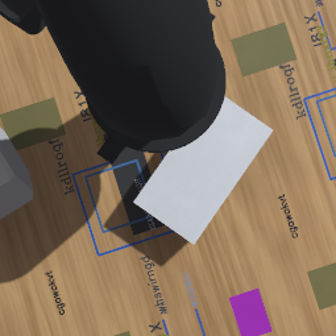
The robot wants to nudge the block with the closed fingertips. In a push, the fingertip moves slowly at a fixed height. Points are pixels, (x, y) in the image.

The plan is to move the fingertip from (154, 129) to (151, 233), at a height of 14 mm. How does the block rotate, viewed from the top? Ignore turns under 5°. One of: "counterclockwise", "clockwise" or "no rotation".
counterclockwise
